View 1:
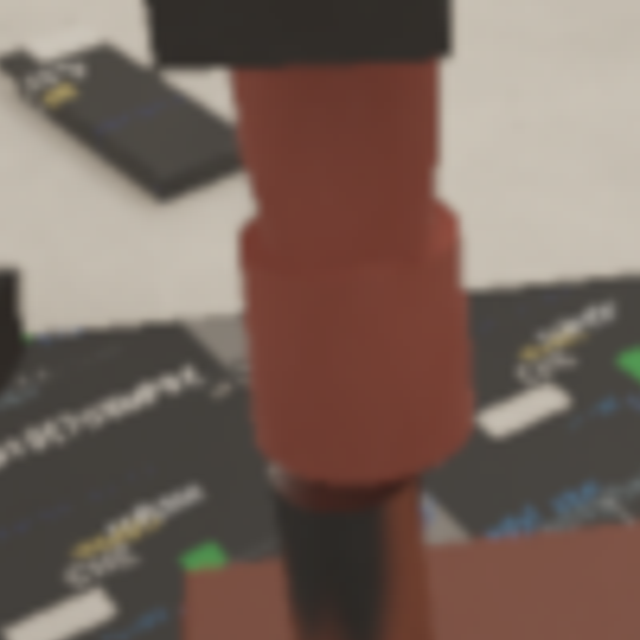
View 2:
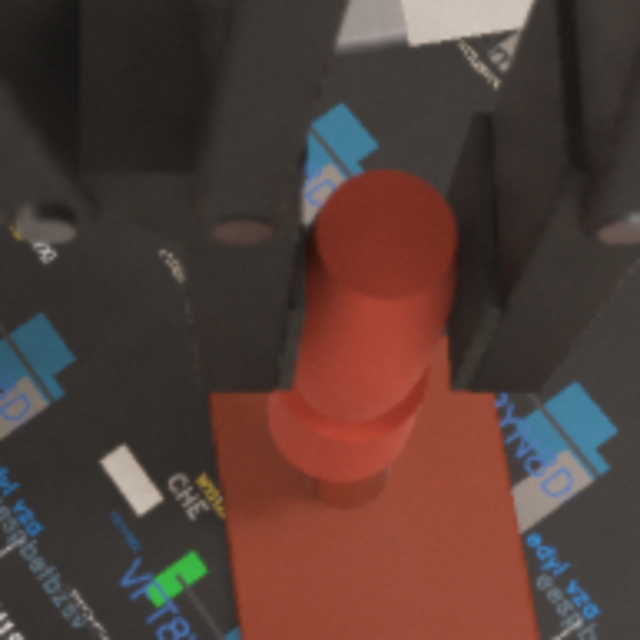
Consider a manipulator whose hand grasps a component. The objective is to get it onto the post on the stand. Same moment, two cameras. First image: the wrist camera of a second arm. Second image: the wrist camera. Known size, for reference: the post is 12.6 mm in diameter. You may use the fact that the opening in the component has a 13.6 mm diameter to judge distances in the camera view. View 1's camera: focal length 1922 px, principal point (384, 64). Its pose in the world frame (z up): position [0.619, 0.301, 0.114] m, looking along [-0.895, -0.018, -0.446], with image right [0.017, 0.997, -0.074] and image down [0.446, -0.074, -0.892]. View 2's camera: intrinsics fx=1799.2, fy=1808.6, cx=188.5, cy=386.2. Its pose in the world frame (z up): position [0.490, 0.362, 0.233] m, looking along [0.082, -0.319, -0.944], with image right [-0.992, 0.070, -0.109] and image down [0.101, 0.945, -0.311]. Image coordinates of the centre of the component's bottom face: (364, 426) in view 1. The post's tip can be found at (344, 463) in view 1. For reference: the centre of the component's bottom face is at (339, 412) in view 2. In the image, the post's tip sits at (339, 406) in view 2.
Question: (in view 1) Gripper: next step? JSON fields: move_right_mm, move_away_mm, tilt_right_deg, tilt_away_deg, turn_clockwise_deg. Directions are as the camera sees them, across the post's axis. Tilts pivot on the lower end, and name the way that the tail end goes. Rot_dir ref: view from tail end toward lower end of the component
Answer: {"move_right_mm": -2.0, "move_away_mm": 0.3, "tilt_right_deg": -1, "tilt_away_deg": -6, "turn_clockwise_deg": 0}

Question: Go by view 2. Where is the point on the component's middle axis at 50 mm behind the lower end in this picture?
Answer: (379, 261)

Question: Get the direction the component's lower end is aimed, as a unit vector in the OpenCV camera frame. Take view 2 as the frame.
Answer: [0.00, 0.31, 0.95]

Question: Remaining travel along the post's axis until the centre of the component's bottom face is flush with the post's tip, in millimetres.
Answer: 3.9 mm

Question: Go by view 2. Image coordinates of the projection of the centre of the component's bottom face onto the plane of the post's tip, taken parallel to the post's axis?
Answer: (340, 421)

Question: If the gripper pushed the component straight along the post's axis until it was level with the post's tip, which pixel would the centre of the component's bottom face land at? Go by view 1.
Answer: (368, 463)

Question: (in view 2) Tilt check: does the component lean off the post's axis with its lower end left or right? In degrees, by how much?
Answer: left, 6°
